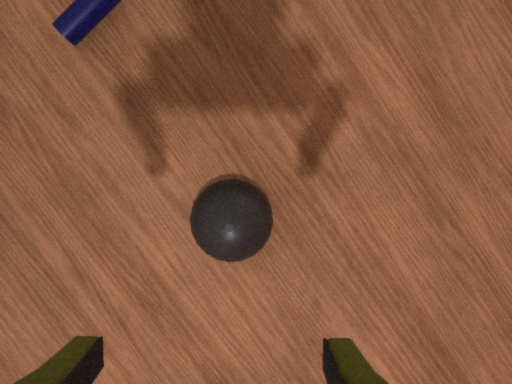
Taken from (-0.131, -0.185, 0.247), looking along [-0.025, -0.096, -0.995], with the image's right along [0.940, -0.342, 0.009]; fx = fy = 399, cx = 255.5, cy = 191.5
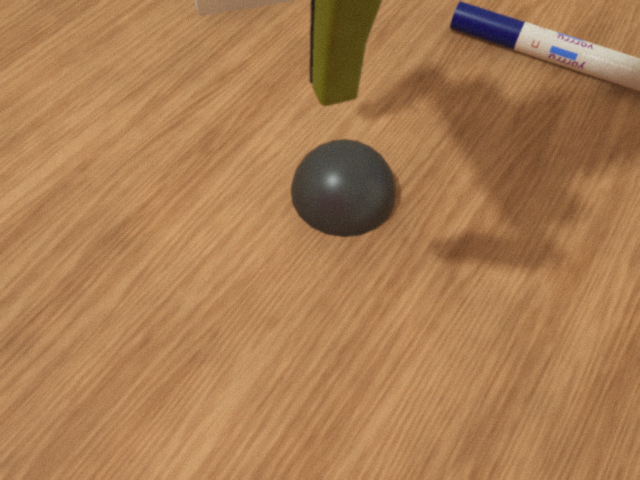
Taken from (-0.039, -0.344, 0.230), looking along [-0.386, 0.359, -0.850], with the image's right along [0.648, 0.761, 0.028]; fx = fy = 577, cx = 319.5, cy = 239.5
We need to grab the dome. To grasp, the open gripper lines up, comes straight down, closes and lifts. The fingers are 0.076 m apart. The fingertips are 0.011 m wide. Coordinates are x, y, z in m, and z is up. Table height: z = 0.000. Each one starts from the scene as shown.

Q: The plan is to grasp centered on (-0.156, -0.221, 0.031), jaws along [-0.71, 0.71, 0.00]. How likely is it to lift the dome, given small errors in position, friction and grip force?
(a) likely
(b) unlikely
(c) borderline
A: b

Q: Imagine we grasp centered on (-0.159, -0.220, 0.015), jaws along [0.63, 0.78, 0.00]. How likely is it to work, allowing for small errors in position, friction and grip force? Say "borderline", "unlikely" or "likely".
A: borderline

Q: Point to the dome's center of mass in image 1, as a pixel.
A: (230, 222)
